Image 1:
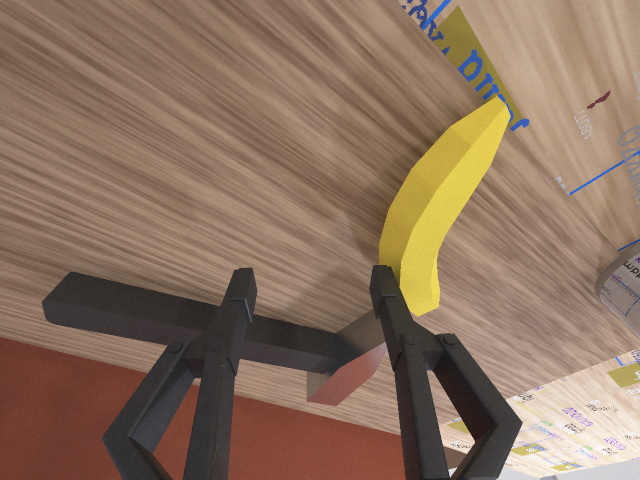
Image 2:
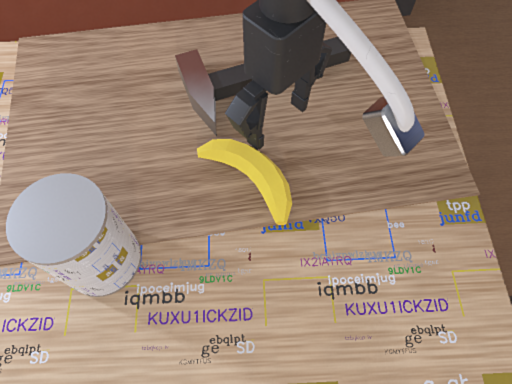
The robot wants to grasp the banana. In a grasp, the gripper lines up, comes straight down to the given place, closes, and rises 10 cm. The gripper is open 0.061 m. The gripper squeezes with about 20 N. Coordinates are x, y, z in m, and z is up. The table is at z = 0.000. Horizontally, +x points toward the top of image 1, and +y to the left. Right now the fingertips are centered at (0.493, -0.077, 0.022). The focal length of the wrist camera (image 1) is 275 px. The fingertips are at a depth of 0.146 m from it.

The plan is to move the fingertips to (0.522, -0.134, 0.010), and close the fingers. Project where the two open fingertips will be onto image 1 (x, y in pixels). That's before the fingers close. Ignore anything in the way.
(364, 220) and (484, 218)

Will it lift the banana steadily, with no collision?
Yes
